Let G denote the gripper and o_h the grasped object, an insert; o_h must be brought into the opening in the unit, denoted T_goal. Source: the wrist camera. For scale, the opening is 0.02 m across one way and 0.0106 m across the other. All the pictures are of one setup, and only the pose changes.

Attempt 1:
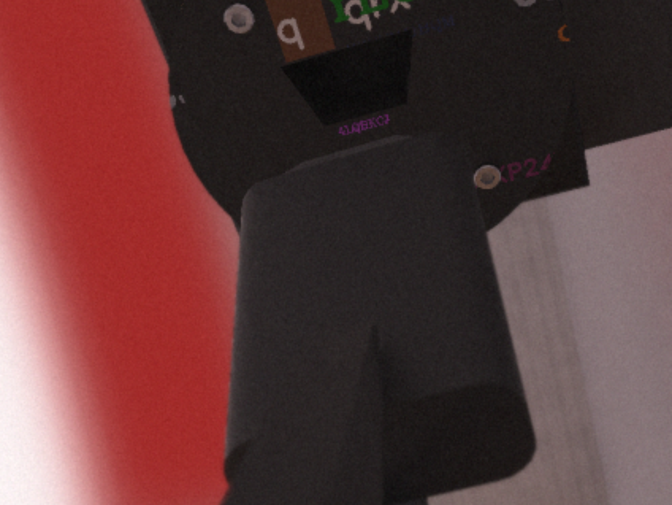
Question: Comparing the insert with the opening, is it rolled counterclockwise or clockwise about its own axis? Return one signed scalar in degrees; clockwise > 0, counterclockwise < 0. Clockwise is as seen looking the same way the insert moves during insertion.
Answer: 0
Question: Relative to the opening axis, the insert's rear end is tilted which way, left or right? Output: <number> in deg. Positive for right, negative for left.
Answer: +3
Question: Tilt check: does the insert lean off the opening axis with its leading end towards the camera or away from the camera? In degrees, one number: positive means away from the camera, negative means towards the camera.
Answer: -1
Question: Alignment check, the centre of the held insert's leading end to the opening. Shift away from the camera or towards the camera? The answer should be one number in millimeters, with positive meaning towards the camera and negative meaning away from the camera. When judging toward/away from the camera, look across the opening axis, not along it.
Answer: +2
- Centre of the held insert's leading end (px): (355, 169)
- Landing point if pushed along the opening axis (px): (356, 97)
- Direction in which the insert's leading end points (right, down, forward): [-0.03, -0.68, 0.73]

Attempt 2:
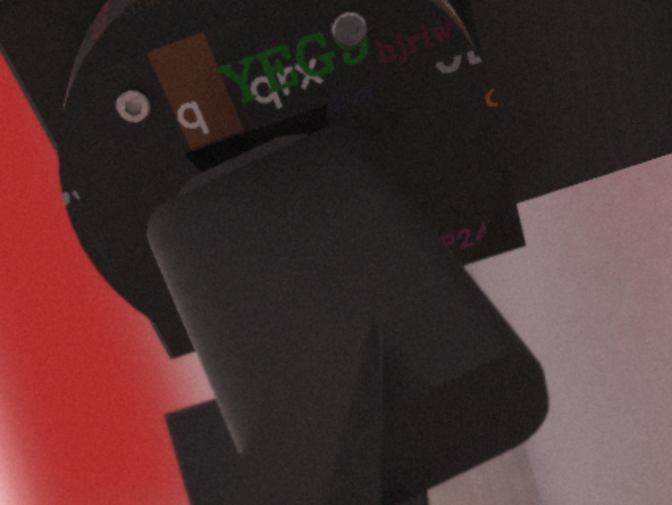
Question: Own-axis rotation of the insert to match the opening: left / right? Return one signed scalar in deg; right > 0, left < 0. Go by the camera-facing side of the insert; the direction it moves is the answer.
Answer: -1
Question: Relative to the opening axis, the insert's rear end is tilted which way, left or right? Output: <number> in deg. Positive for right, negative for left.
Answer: +15
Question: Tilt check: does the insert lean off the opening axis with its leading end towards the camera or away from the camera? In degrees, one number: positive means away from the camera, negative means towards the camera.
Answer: -1
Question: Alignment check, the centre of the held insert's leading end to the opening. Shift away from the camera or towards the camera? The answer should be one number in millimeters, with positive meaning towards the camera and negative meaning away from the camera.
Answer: 0
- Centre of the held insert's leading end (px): (244, 176)
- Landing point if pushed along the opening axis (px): (243, 167)
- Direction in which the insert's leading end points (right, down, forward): [-0.34, -0.64, 0.68]

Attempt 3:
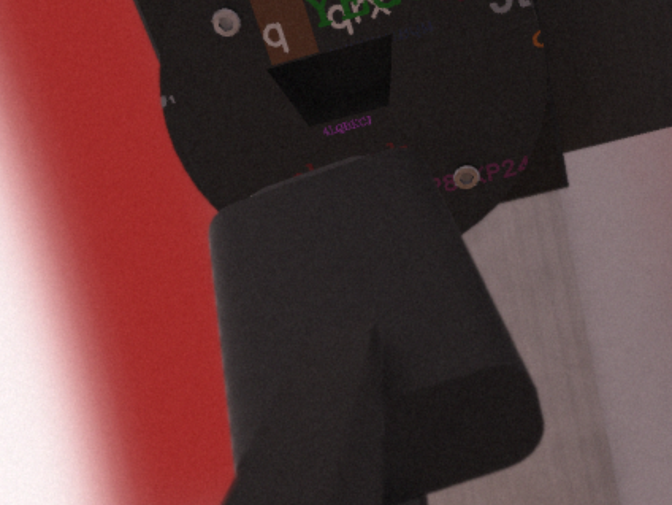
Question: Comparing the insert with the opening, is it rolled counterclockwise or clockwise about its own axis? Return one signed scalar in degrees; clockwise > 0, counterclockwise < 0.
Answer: 0
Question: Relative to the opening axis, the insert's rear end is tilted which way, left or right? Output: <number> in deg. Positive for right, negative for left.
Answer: +10
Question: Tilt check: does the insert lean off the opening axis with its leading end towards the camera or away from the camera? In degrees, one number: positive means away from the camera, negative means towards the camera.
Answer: +4
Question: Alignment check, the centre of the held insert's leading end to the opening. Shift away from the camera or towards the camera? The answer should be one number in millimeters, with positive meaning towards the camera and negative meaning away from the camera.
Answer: +3
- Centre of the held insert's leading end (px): (315, 192)
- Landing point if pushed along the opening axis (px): (325, 100)
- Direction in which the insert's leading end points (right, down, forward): [-0.15, -0.63, 0.76]

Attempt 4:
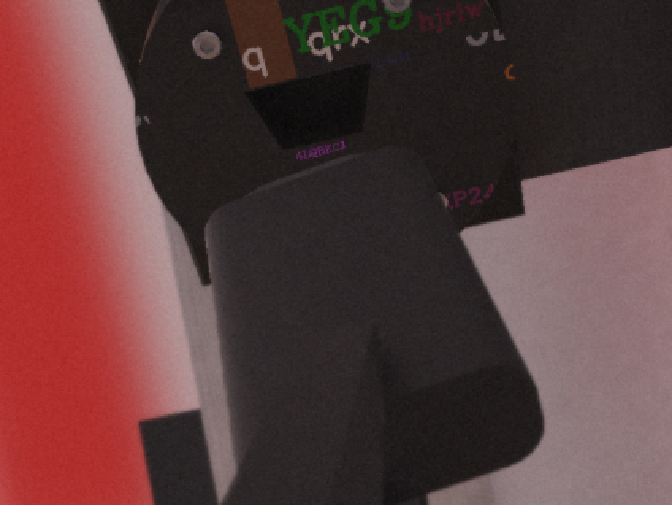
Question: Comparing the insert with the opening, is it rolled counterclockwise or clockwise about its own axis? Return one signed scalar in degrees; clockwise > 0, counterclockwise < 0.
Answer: -4
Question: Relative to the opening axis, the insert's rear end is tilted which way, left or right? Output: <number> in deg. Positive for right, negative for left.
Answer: +6
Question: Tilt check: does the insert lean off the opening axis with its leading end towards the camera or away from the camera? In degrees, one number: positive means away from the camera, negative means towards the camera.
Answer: +1
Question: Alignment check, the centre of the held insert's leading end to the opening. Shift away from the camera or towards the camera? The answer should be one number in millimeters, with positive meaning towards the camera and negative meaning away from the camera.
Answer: -1
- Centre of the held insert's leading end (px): (311, 190)
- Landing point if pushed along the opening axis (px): (305, 104)
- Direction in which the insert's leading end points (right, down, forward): [-0.16, -0.63, 0.76]

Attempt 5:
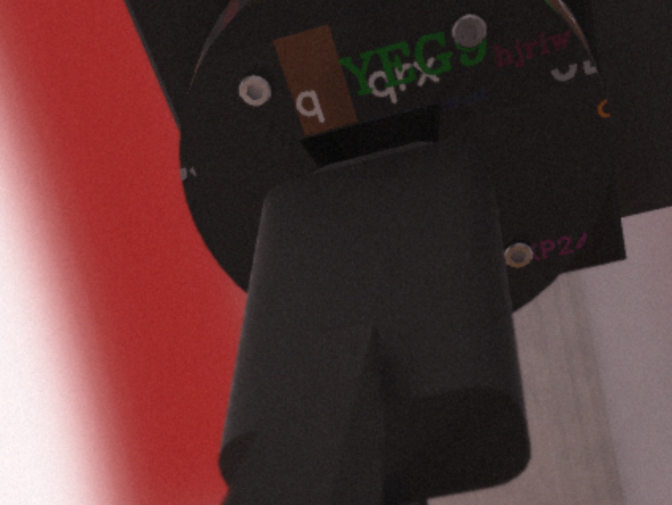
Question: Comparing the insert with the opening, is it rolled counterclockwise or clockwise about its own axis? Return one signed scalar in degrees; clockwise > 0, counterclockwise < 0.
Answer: 0
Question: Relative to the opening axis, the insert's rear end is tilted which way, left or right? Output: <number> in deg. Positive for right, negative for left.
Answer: 0
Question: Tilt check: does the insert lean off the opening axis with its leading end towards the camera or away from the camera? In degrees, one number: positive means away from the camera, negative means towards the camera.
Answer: 0
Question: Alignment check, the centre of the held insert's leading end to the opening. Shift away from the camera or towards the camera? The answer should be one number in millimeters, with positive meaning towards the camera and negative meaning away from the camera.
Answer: 0
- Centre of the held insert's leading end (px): (379, 174)
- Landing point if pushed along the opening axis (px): (379, 156)
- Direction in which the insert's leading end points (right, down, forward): [0.03, -0.67, 0.74]

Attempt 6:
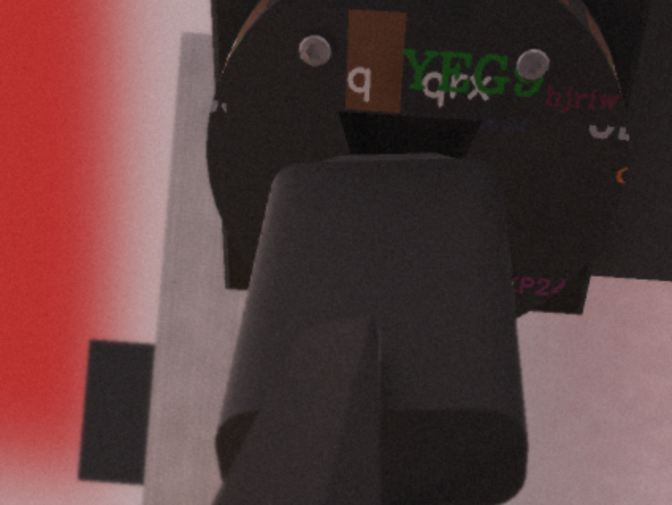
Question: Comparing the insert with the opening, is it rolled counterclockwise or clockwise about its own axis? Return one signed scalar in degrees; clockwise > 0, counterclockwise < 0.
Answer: -5
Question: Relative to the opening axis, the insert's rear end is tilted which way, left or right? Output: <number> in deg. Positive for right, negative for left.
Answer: +1
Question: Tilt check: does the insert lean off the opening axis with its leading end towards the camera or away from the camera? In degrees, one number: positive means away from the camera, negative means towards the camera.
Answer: 0
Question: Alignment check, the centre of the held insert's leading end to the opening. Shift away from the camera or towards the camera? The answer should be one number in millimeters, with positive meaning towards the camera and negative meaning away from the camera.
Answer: -1
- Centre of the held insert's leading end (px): (388, 176)
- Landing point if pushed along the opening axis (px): (391, 145)
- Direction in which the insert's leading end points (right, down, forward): [0.06, -0.67, 0.74]
